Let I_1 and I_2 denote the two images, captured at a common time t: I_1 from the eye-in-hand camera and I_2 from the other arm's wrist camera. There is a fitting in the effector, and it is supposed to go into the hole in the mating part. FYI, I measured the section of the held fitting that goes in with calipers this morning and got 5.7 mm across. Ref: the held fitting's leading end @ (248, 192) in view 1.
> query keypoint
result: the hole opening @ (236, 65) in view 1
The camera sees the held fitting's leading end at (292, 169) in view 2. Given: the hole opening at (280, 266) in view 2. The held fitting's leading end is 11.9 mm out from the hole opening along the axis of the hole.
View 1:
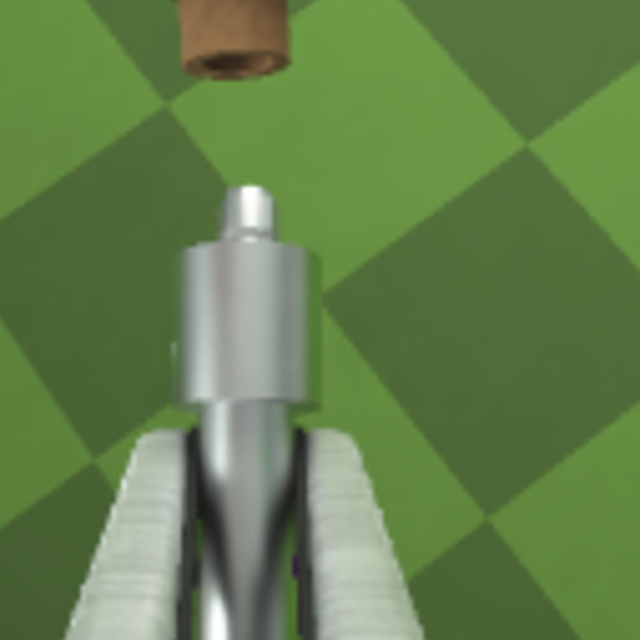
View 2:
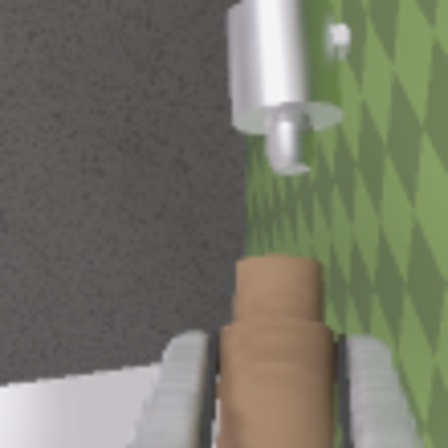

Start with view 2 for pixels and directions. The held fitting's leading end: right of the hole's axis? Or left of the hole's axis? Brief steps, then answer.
Leading end at (292, 169), hole at (280, 266)
Gap along the axis ≈ 11.9 mm
Pushed straight in, it lands at (290, 267)
Its miss has a component of 10.7 px right
Scale that way ≈ 8.65 px/mm
Offset = 10.7 / 8.65 = 1.2 mm
=> right
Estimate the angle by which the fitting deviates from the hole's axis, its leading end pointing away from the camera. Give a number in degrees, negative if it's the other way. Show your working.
Leading end at (292, 169)
20 mm back along its center line: (279, 14)
If it were straight, that would be at (295, 18)
The difference has a component of 4.8 px closer to the camera
At about 3.6 px/mm, that's 4.8 / 3.6 = 1.3 mm
Its tail end leans asin(1.3 / 20) = 4° that way, so its leading end points farther from the camera
=> +4
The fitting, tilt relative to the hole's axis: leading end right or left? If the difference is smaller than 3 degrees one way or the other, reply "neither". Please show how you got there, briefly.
Leading end at (292, 169)
20 mm back along its center line: (279, 14)
If it were straight, that would be at (295, 18)
The difference has a component of 15.3 px left
At about 8.04 px/mm, that's 15.3 / 8.04 = 1.9 mm
Its tail end leans asin(1.9 / 20) = 5° that way, so its leading end points right
=> right
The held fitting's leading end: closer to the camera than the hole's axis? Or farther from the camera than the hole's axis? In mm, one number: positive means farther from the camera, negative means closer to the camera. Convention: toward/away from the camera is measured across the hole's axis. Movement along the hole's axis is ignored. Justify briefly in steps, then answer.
View 2: leading end at (292, 169), hole at (280, 266)
View 1: leading end at (248, 192), hole at (236, 65)
Let g be the gap along the axis, d the offset away from view 2's camera, and s the offset to the right in view 2
s ≈ 1.2 mm
In view 2 it looks 11.5 mm out along the axis: 0.97 g - 0.24 d = 11.5
In view 1 it looks 0.4 mm across the axis (right is positive): 1.0 d - 0.02 s = 0.4
Solving: g = 12.0 mm, d = 0.4 mm
=> +0.4
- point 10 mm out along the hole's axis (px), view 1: (243, 170)
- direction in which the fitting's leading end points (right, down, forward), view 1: [0.01, -0.96, 0.28]
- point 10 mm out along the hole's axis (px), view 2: (281, 183)
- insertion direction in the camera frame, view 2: [-0.02, 0.95, -0.33]
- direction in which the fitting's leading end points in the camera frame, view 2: [0.08, 0.96, -0.26]
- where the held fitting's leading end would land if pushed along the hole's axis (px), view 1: (241, 68)
